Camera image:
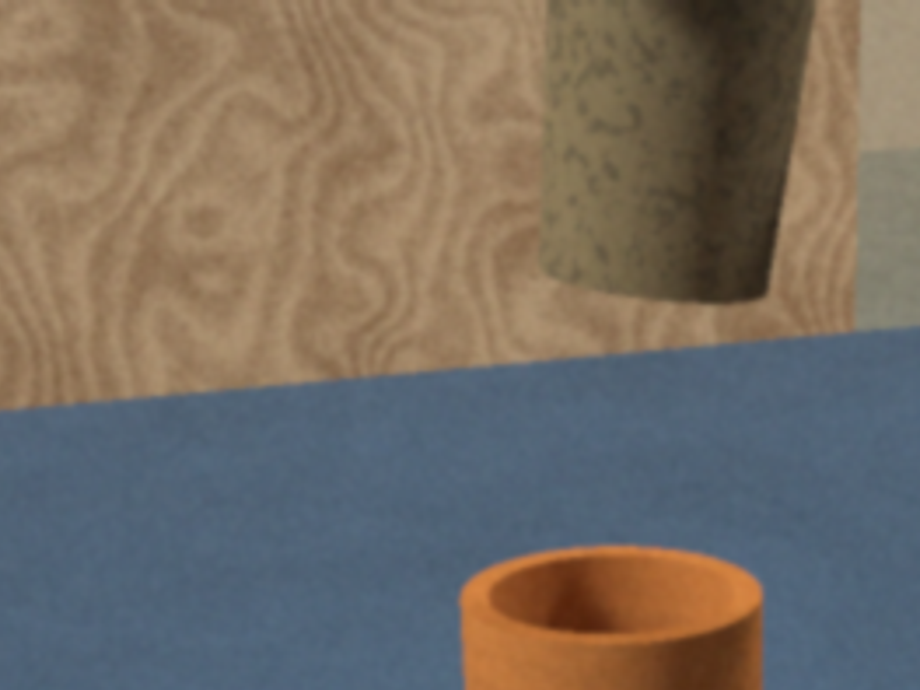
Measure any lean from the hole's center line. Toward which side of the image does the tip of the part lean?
Left

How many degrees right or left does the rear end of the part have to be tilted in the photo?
6.6° left.

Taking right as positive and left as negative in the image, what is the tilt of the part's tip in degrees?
-6.6°

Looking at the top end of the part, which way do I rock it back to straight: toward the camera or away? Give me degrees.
Toward the camera, 2.1°

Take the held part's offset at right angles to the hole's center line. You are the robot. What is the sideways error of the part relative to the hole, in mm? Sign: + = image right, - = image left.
+3.1 mm
